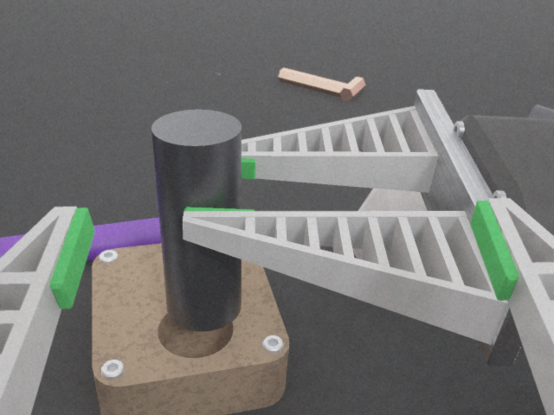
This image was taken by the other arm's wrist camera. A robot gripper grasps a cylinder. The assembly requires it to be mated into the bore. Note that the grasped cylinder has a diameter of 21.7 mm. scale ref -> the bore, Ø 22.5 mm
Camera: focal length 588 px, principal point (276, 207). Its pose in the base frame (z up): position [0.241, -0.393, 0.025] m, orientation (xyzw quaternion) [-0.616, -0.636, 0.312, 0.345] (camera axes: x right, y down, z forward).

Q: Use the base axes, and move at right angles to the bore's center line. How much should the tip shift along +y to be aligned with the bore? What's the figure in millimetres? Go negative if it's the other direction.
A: -2.5

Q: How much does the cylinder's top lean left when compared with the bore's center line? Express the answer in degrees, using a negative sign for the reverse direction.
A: 1

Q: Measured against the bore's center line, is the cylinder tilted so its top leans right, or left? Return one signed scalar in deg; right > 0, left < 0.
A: -1

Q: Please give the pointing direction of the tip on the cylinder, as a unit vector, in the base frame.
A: [0.05, 0.02, -1.00]

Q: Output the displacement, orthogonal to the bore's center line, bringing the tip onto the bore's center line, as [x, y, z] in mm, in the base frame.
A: [1.6, -2.5, 0.0]

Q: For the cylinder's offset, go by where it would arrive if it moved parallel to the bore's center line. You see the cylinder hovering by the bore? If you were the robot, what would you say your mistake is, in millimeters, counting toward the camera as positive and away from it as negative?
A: -1.3 mm

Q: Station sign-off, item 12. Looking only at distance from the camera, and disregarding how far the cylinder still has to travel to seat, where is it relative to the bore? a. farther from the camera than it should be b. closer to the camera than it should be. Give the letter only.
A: a

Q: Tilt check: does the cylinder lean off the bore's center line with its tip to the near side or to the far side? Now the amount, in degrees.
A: Near side, 3°

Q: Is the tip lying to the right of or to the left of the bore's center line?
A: Right
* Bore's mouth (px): (195, 329)
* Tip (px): (204, 305)
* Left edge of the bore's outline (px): (157, 331)
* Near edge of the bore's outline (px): (196, 358)
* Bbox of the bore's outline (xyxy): [157, 302, 233, 358]
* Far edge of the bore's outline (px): (195, 302)
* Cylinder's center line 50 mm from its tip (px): (198, 152)
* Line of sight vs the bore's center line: 44°
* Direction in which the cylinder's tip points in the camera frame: [-0.03, 0.85, 0.52]

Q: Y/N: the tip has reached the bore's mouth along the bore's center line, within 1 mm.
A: No
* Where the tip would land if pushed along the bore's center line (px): (204, 325)
